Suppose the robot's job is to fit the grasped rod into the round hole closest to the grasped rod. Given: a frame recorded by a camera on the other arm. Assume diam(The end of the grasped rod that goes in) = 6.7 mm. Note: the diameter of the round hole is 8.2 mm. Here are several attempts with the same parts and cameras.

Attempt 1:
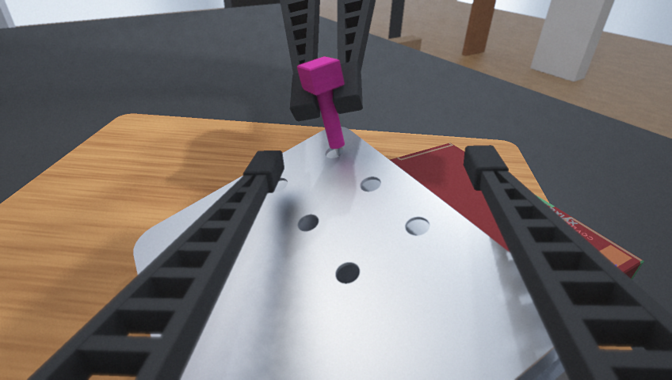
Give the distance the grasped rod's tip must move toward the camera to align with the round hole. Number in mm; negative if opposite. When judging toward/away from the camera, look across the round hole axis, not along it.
-0.9
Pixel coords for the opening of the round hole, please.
(334, 151)
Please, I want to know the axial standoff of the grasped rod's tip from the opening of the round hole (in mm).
3.5

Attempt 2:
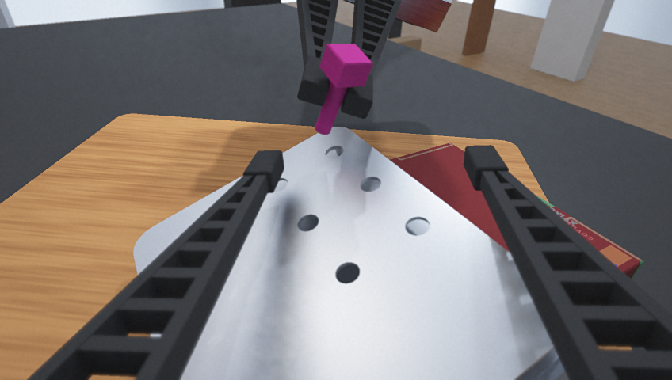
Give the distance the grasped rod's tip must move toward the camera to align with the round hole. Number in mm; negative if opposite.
0.6
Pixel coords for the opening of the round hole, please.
(334, 151)
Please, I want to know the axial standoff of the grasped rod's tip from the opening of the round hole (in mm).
12.5

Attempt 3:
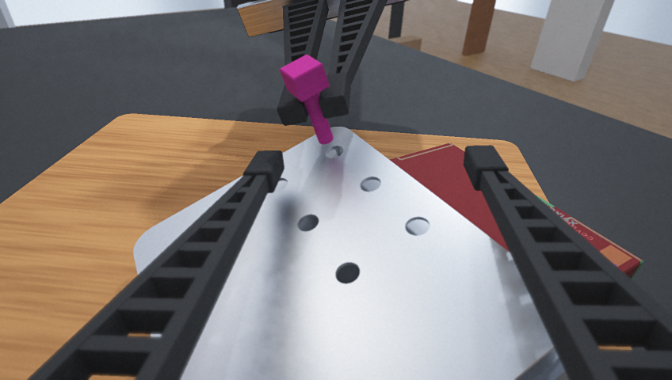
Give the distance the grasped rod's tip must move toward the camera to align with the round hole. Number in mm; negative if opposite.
3.3
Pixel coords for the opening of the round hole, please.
(334, 151)
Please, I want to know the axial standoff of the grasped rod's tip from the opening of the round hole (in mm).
5.3

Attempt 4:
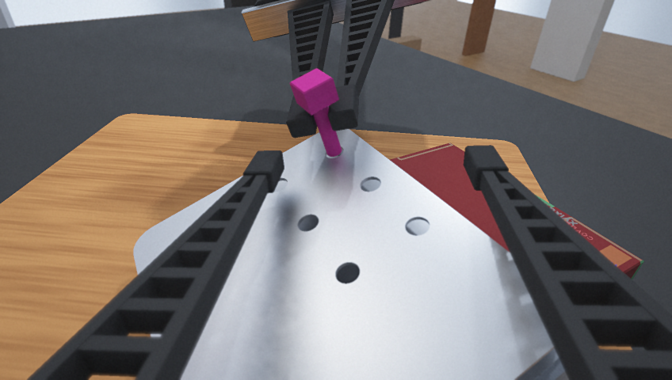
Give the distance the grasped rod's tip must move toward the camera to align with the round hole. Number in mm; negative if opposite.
0.0
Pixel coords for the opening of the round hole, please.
(334, 151)
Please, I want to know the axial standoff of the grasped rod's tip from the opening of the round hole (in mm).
0.1

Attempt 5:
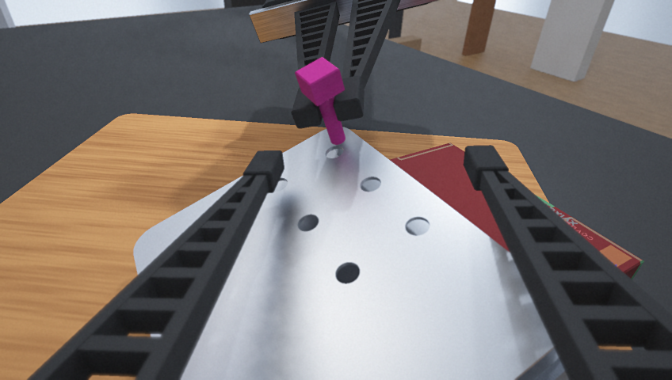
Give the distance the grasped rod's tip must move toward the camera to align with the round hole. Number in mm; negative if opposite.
3.7
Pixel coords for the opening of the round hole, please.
(334, 151)
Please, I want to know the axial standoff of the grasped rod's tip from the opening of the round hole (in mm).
3.1

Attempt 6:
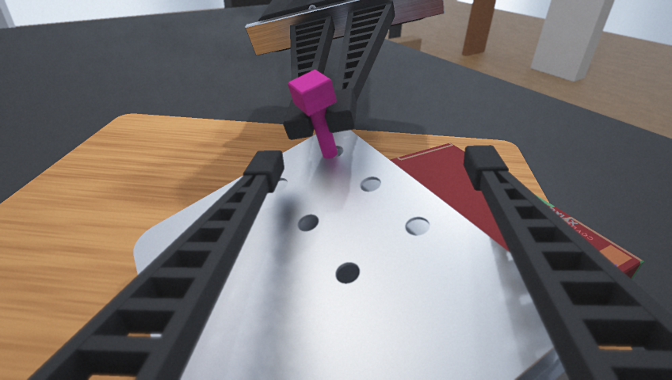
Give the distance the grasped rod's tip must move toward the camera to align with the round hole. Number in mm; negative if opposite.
-0.7
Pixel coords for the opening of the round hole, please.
(334, 151)
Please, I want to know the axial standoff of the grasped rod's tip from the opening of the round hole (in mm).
0.3
